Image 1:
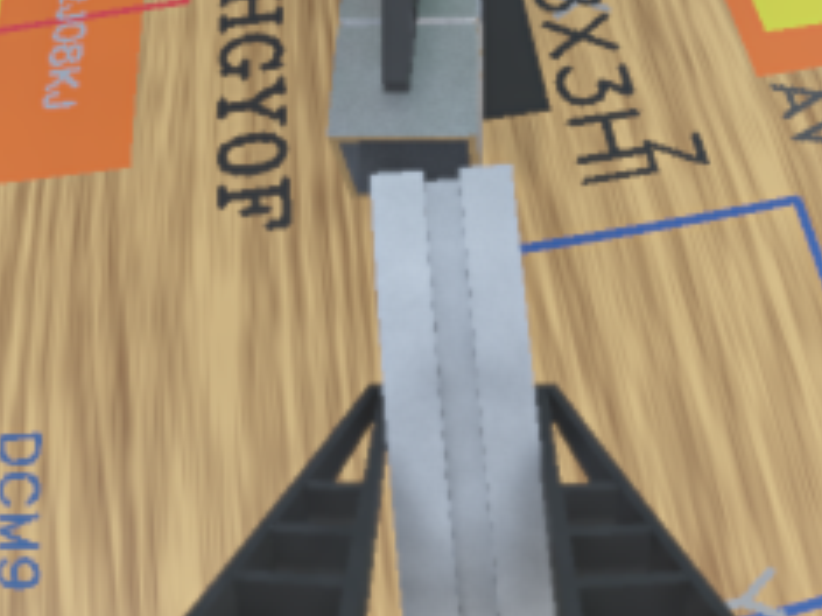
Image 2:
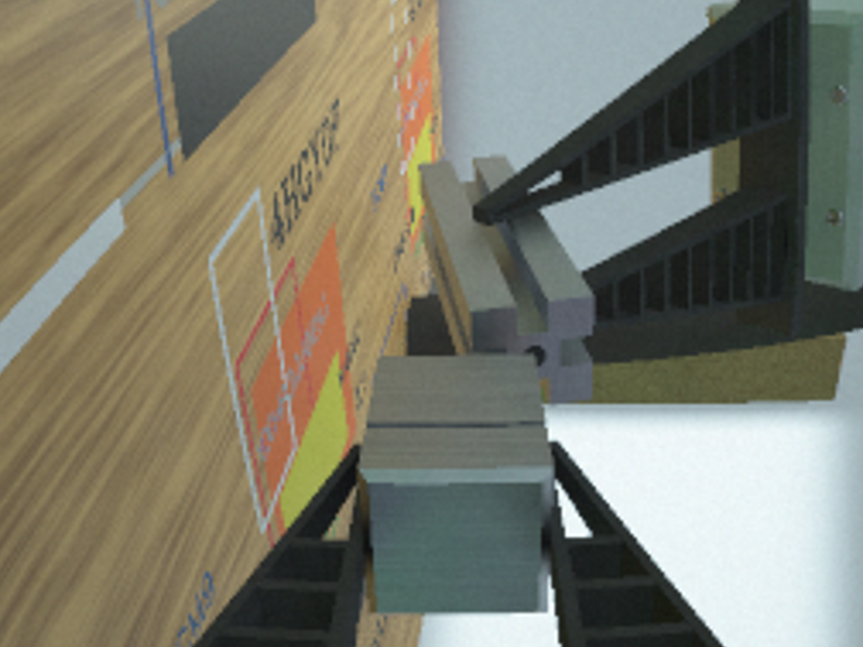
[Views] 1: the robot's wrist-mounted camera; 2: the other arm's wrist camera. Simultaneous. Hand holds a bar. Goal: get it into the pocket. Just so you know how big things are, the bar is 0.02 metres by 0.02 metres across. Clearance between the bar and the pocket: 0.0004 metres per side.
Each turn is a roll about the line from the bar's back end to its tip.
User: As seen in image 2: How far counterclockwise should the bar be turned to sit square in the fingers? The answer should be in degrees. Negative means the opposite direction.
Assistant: 0
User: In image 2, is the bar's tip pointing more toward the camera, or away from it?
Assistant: toward
